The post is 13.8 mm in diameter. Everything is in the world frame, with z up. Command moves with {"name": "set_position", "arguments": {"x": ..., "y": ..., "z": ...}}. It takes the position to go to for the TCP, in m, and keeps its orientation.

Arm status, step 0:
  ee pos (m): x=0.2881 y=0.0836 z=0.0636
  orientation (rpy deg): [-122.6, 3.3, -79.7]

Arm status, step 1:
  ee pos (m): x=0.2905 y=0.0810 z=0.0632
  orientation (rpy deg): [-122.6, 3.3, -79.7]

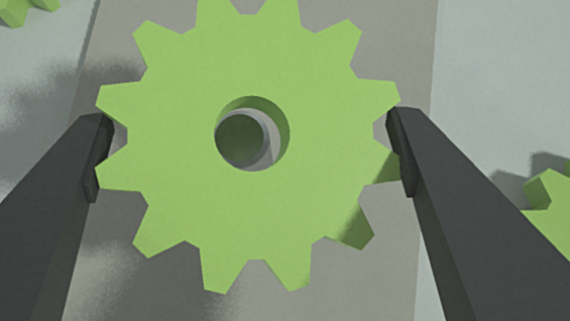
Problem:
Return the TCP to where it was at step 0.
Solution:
{"name": "set_position", "arguments": {"x": 0.2881, "y": 0.0836, "z": 0.0636}}
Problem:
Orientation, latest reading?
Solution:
[-122.6, 3.3, -79.7]
